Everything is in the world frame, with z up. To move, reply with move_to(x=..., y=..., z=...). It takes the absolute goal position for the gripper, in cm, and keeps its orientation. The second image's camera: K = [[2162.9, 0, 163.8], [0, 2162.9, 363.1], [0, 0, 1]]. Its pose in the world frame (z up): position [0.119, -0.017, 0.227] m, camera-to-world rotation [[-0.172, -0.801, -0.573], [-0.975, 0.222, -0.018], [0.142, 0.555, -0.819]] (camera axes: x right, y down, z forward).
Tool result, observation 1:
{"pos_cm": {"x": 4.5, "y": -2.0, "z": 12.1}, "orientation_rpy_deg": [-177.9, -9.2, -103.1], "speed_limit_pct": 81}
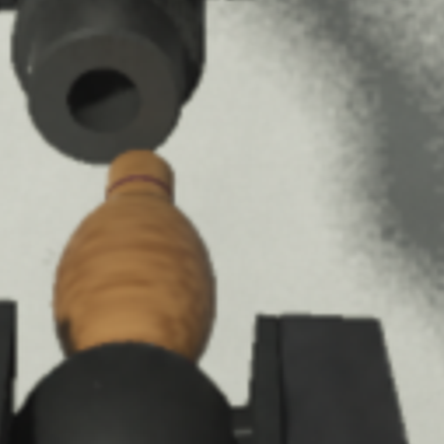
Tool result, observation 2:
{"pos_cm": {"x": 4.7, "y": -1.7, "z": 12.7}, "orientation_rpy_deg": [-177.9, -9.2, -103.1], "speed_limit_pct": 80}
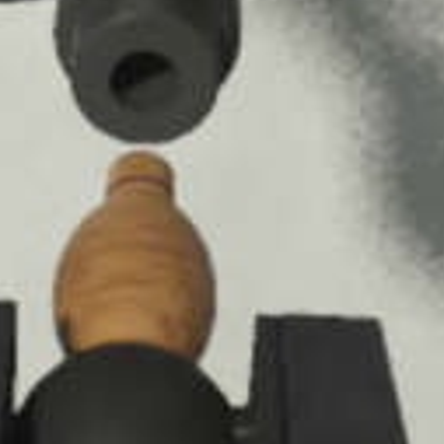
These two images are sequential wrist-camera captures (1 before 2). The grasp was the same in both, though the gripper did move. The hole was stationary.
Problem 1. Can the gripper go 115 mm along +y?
move_to(x=4.7, y=9.8, z=12.7)
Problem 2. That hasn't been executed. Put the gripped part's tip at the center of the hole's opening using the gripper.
move_to(x=5.0, y=-1.9, z=12.0)
